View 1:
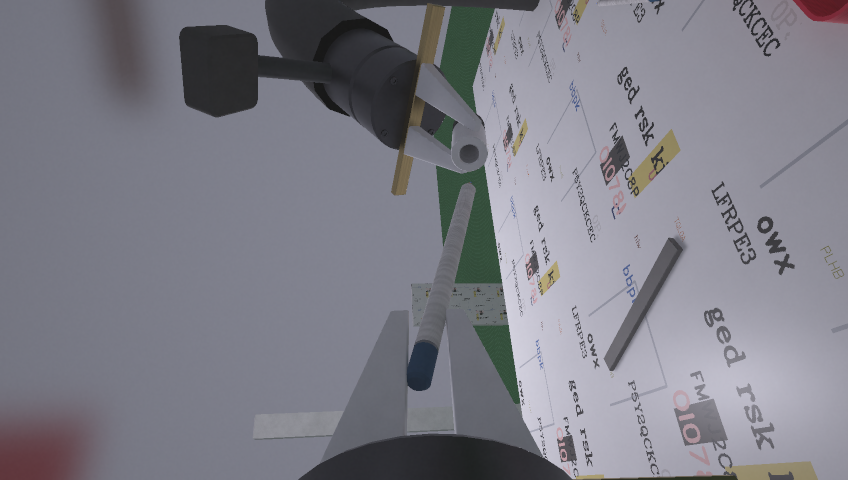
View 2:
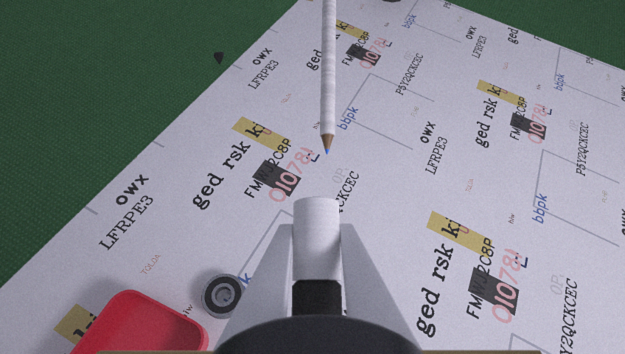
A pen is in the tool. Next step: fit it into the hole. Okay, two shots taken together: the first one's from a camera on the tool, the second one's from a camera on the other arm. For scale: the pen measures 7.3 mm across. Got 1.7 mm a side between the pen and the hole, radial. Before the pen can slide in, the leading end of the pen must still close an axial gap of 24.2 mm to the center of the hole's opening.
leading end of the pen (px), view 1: (470,182)
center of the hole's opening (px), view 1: (469,154)
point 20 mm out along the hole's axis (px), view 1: (469,168)
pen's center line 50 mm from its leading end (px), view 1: (457,232)
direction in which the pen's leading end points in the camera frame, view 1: [0.19, -0.52, 0.83]
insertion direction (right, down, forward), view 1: [0.08, -0.52, 0.85]
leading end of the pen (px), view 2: (326,154)
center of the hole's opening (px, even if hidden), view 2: (316,202)
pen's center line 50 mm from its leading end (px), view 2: (328,60)
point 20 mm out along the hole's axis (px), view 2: (315,161)
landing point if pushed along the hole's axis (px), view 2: (328,203)
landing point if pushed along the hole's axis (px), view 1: (469,164)
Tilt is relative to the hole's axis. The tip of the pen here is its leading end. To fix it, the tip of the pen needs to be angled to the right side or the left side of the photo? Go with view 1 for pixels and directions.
It needs to be angled to the left side.
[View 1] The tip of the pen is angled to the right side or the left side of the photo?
It is angled to the right side.
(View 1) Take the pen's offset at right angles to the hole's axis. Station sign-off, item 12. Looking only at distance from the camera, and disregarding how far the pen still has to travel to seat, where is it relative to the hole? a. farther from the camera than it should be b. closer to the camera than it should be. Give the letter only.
a
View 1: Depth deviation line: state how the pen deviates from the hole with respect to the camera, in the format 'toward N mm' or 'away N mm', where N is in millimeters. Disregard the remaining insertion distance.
away 6 mm
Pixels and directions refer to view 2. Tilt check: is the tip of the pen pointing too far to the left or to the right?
left
